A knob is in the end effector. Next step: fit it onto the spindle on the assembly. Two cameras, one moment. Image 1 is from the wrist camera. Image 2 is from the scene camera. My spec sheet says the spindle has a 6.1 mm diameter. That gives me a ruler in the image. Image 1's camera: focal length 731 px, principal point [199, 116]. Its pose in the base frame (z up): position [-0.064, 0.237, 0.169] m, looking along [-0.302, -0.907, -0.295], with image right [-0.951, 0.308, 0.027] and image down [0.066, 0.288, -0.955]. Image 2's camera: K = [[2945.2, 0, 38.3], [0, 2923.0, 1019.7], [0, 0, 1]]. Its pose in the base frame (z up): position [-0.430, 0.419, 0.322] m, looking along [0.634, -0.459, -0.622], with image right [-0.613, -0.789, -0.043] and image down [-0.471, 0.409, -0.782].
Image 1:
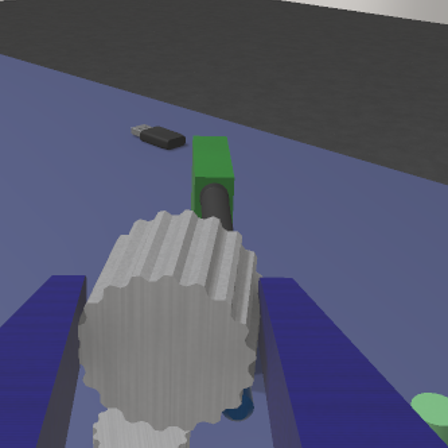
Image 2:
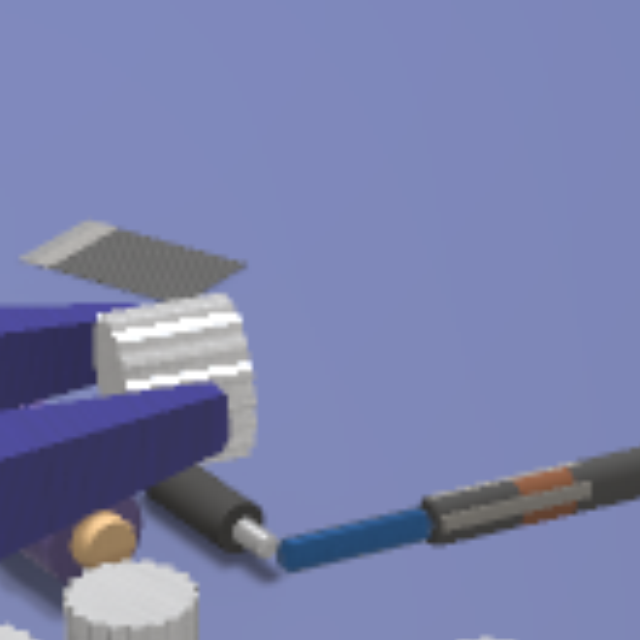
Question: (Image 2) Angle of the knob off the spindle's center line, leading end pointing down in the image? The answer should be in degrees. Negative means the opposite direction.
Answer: 3

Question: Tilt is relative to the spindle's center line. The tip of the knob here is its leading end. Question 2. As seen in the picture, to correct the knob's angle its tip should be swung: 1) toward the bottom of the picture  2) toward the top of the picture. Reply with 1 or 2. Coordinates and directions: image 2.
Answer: 2

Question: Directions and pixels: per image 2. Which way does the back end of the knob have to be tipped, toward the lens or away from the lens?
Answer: Toward the lens

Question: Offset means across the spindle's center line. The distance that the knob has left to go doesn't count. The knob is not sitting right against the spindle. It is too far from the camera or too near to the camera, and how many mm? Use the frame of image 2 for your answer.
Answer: Too near to the camera, by 6 mm.

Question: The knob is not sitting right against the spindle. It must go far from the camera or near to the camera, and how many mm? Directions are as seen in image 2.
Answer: Far from the camera, by 6 mm.

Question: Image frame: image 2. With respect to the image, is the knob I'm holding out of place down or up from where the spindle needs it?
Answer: up

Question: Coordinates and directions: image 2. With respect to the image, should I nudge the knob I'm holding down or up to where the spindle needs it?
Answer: down
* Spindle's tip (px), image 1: [238, 412]
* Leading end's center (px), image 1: [184, 280]
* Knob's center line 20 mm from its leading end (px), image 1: [163, 355]
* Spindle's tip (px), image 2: [279, 557]
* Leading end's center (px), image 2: [234, 375]
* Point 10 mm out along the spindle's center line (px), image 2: [224, 570]
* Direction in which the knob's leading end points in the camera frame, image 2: [0.97, -0.19, 0.12]
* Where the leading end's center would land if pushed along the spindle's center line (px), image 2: [253, 371]
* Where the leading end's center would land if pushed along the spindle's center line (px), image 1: [184, 271]
